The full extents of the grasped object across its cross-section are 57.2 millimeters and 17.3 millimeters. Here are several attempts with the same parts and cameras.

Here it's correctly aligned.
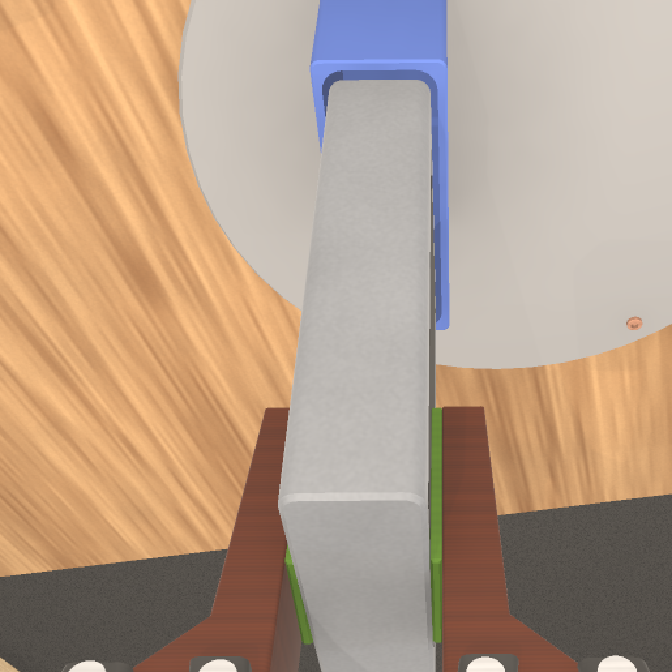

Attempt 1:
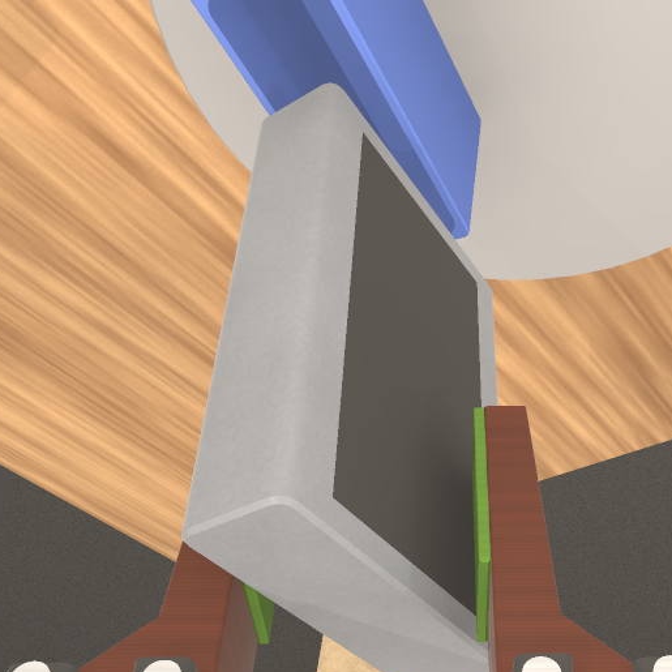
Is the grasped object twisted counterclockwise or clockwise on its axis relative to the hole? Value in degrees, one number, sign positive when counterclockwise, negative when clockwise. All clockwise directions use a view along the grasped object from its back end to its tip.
6

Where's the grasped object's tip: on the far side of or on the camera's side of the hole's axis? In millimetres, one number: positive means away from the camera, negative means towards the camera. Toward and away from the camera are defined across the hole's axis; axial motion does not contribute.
15

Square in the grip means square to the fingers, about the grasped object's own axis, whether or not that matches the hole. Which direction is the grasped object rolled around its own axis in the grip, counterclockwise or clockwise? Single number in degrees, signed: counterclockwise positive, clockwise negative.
30

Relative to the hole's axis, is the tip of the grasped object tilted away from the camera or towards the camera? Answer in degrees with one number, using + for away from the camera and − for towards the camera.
4

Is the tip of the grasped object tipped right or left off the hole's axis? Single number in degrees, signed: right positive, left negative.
-4
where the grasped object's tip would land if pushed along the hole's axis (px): x=388, y=205
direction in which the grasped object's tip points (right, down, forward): [-0.01, -0.80, 0.60]

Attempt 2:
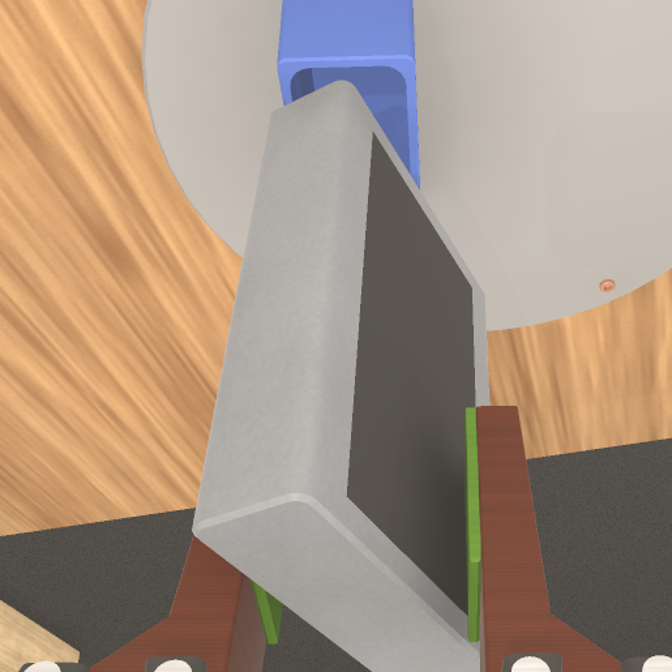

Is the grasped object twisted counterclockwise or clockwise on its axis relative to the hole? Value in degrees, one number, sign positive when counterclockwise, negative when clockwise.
26

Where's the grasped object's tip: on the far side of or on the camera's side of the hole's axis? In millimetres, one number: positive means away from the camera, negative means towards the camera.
0

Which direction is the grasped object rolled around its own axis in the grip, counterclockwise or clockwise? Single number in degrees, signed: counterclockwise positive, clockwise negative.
26

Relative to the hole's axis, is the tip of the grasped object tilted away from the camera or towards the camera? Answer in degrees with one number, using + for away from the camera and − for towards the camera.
5

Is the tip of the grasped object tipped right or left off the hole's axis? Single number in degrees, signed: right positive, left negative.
2
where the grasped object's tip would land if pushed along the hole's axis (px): x=386, y=205
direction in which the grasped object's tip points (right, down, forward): [-0.01, -0.80, 0.60]

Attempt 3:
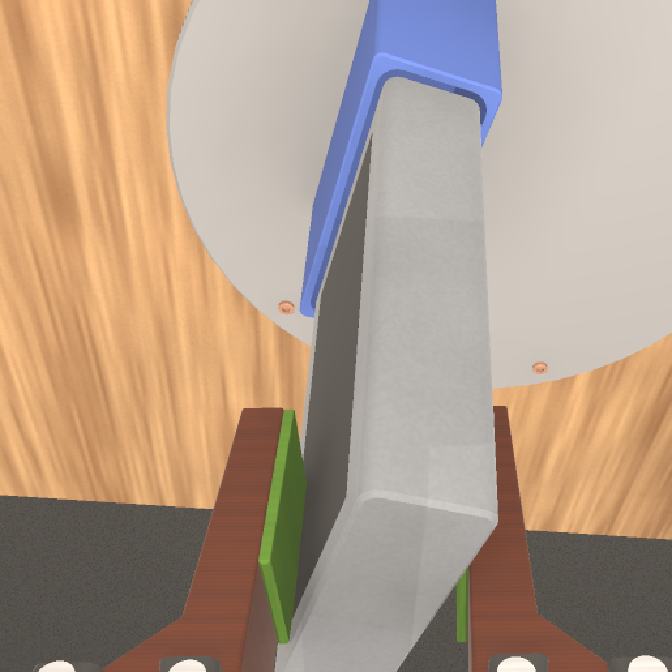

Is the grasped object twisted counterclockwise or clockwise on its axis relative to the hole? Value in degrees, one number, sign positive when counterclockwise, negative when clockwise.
0

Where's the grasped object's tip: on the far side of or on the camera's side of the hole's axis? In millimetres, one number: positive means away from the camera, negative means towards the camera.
0

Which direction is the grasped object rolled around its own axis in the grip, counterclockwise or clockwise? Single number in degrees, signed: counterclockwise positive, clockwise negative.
-19

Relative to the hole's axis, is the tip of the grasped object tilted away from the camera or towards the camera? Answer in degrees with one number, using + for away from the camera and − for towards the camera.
0

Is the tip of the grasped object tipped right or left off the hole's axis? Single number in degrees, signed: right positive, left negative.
0
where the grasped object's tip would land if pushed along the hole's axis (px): x=390, y=215
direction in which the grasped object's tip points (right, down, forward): [-0.01, -0.80, 0.60]

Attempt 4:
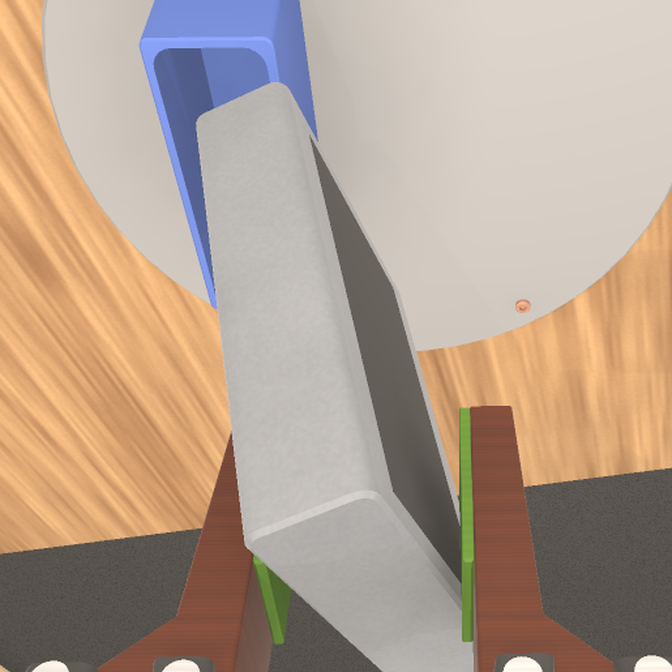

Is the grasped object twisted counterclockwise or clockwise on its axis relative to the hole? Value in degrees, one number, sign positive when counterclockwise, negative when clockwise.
18

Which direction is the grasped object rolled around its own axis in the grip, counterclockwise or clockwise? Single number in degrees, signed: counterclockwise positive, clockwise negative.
18

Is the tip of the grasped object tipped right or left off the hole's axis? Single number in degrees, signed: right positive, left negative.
-12
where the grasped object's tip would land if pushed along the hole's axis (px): x=312, y=193
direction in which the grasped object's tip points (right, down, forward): [-0.22, -0.78, 0.58]

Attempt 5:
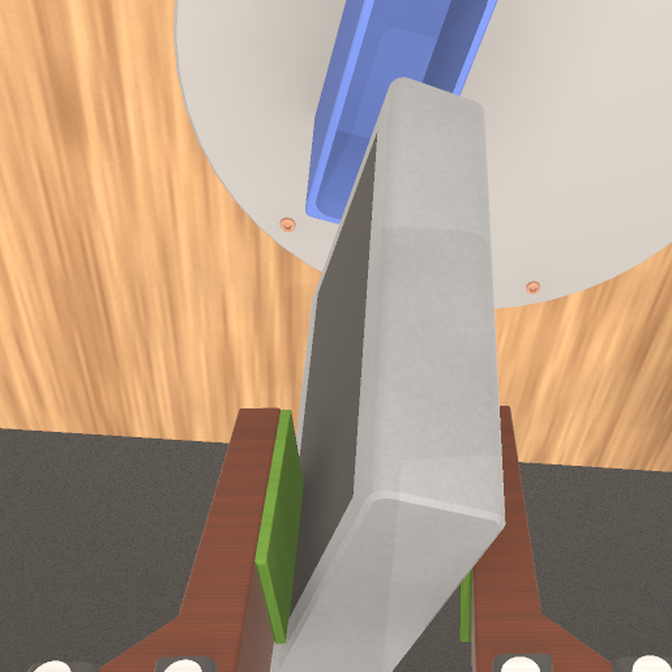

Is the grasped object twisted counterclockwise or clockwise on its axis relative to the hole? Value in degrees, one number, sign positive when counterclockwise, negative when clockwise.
-2

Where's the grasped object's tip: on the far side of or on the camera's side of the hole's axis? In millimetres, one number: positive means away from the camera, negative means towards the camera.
7

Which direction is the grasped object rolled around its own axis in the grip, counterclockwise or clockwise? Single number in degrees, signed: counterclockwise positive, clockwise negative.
-21

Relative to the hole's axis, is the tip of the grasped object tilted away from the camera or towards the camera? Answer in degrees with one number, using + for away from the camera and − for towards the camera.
0

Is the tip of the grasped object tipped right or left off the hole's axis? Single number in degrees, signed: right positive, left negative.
1
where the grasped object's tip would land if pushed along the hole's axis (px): x=391, y=142
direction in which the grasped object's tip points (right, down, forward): [-0.01, -0.80, 0.60]
